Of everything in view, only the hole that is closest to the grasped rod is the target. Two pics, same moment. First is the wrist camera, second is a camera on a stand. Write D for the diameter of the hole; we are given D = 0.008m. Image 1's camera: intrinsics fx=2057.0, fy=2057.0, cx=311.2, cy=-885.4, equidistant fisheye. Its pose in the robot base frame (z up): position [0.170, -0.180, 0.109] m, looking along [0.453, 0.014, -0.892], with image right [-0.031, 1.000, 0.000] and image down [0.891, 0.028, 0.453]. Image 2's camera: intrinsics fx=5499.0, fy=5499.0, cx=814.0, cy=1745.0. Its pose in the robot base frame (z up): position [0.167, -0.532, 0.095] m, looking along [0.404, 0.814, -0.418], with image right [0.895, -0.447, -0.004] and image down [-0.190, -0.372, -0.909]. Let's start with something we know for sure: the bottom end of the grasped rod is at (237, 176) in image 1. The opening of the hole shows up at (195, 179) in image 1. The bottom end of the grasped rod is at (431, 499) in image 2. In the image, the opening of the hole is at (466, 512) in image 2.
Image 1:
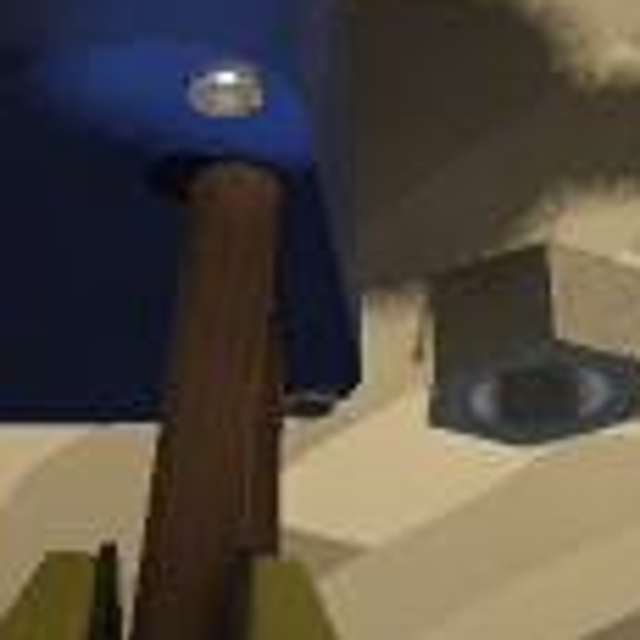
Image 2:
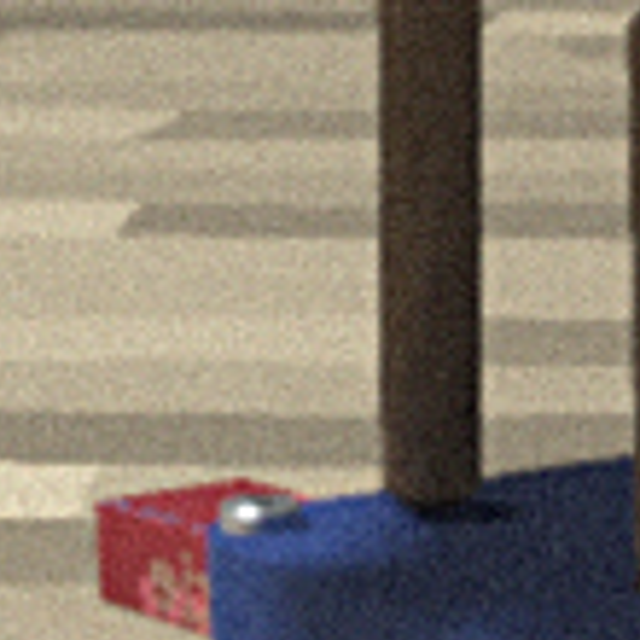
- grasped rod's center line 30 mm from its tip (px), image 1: (197, 504)
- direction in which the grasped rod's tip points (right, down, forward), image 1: [0.07, -0.45, 0.89]
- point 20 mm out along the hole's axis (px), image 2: (457, 212)
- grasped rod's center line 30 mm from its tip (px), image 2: (430, 52)
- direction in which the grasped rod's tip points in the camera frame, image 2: [-0.03, 0.88, 0.47]
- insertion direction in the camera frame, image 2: [0.00, 0.91, 0.42]
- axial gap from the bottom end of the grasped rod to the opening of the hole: 0.0003 m
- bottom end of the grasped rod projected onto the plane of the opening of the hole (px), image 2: (431, 504)
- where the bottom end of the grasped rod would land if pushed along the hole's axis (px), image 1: (238, 172)
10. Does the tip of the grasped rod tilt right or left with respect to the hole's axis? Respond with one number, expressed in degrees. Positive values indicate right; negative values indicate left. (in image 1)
4
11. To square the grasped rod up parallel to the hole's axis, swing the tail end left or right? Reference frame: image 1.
right
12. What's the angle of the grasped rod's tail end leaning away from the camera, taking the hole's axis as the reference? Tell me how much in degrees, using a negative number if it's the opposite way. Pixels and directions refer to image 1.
0
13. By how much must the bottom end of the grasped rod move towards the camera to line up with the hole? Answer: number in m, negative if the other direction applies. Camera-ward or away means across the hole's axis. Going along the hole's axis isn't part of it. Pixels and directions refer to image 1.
-0.0013
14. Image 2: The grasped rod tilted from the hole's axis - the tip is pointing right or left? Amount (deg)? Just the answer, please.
left, 2°
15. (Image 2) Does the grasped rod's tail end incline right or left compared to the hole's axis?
right
